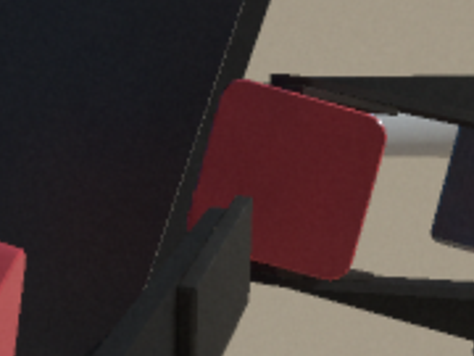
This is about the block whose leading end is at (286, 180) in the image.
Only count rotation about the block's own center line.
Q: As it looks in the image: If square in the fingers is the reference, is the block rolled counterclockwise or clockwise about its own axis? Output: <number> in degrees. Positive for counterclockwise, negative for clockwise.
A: -7.6
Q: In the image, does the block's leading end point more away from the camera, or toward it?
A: Toward
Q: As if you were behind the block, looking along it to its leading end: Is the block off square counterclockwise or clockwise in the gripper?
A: Counterclockwise
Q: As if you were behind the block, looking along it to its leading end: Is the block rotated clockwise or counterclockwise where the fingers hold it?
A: Counterclockwise
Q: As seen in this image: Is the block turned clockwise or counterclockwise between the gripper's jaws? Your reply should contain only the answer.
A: Clockwise
